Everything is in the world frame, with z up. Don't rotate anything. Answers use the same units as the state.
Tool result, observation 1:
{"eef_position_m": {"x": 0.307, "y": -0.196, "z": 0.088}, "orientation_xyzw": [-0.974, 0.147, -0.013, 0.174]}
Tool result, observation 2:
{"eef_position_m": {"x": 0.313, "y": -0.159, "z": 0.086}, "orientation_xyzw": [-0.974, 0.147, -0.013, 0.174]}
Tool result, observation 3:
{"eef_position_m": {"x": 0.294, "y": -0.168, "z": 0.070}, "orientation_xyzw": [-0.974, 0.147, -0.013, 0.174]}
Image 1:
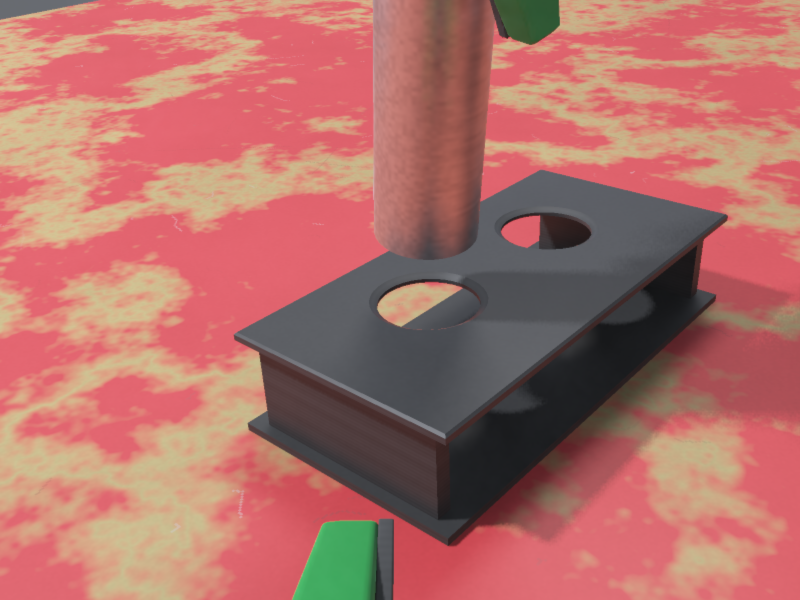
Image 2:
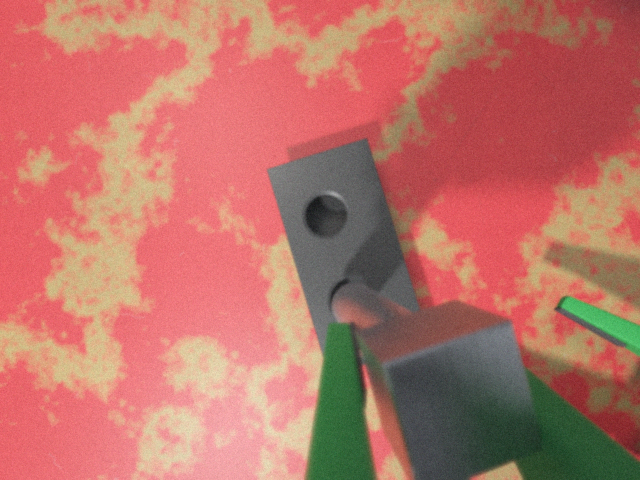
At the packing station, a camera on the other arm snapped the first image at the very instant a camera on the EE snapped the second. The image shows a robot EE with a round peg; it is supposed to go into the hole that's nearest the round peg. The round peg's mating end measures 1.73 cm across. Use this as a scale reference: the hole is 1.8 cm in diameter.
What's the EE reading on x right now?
0.294

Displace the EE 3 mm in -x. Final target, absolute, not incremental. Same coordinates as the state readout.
{"x": 0.291, "y": -0.168, "z": 0.070}

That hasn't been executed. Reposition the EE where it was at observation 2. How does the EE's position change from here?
{"x": 0.019, "y": 0.009, "z": 0.016}
